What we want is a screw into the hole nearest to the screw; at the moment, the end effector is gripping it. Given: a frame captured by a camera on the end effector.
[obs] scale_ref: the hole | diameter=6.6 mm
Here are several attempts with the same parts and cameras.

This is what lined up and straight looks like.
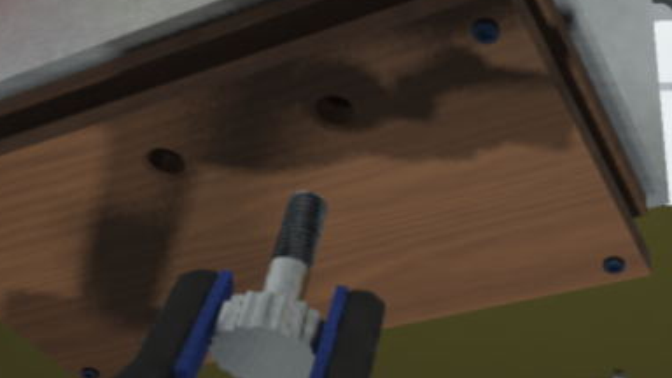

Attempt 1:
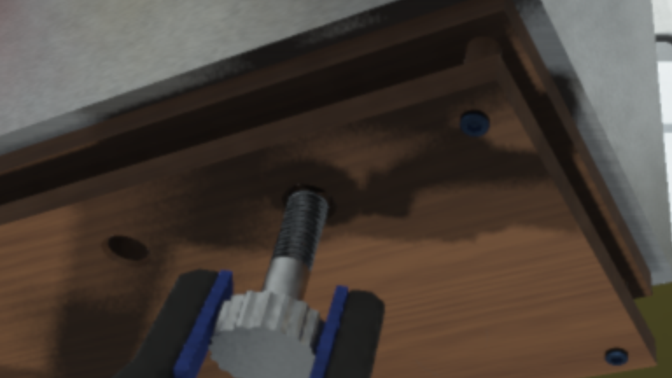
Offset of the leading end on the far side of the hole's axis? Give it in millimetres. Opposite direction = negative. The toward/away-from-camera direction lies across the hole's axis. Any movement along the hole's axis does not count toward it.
-0.2
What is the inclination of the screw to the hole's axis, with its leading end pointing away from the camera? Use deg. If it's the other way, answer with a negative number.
0.0
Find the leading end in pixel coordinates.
(308, 203)
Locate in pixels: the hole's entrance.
(309, 203)
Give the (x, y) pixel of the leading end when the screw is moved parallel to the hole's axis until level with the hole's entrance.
(309, 202)

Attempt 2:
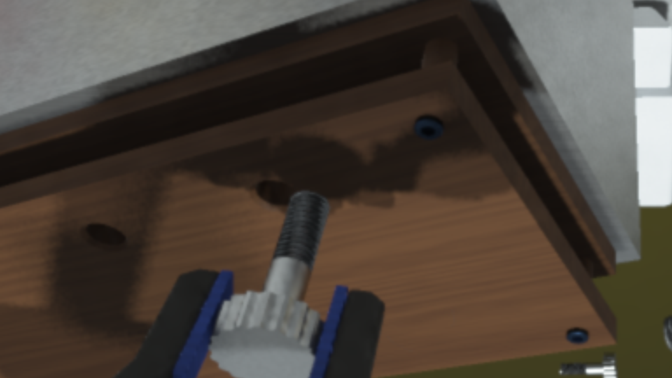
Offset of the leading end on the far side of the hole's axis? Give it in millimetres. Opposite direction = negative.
-5.5
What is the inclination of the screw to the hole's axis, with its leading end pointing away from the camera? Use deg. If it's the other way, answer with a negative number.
3.8
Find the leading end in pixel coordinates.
(310, 203)
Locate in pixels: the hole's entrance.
(275, 196)
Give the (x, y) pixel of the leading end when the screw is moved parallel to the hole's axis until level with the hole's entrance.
(315, 185)
